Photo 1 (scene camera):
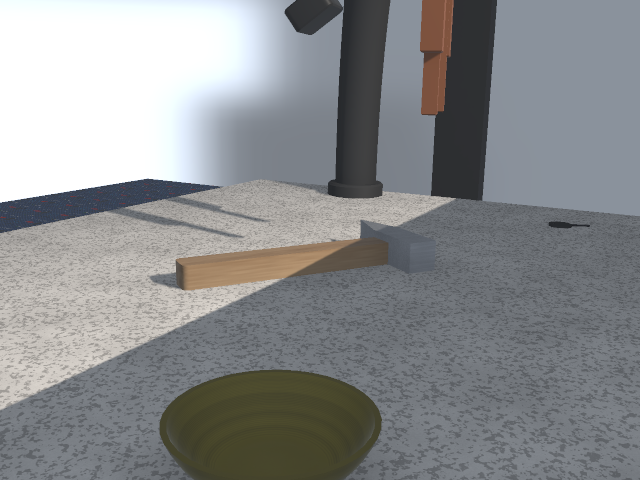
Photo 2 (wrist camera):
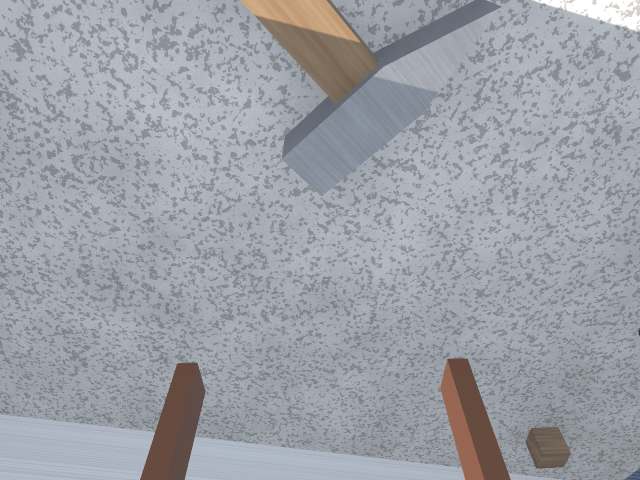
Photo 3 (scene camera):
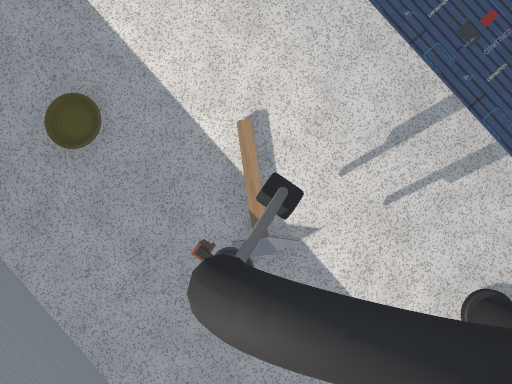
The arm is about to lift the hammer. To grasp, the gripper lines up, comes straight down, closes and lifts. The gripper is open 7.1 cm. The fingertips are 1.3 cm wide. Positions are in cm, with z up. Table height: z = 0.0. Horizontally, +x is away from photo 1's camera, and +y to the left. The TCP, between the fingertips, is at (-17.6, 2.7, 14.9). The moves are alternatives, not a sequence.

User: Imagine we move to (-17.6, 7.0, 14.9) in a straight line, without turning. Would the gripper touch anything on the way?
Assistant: No.

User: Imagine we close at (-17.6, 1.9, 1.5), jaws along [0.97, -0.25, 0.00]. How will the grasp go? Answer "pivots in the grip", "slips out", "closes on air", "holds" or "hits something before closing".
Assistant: slips out
